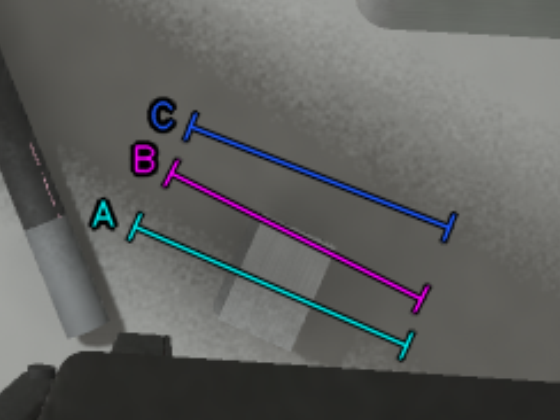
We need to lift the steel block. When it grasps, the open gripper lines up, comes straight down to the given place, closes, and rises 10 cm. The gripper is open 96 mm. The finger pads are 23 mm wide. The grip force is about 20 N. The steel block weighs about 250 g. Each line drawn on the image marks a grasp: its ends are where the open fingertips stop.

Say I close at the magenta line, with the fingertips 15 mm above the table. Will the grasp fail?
No.
